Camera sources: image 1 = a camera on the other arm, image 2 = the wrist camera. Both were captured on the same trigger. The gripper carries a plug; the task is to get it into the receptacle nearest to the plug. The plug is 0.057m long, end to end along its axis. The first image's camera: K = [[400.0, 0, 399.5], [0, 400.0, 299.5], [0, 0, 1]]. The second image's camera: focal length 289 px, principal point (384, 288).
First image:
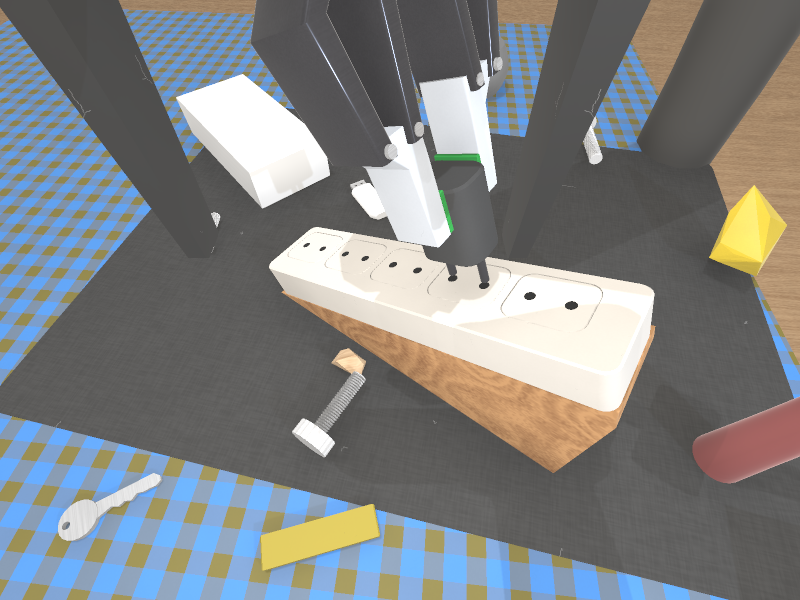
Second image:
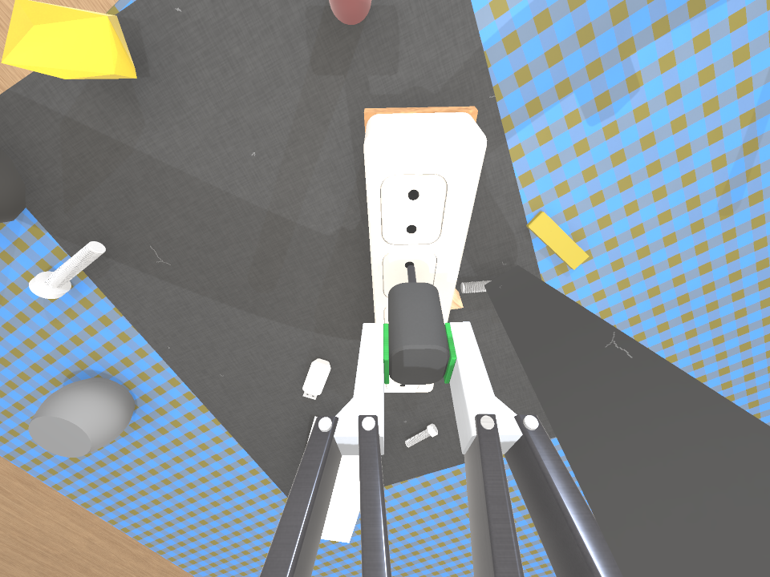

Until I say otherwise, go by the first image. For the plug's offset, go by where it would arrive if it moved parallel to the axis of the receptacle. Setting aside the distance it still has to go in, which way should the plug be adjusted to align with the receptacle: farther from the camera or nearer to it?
Farther
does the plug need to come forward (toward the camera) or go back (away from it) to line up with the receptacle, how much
back, 2 mm
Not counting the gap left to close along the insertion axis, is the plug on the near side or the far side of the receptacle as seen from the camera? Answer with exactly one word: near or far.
near
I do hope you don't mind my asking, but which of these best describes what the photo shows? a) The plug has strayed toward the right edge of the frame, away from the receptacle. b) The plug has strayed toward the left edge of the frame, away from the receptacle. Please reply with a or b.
a
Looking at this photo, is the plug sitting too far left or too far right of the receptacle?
It's sitting too far right.
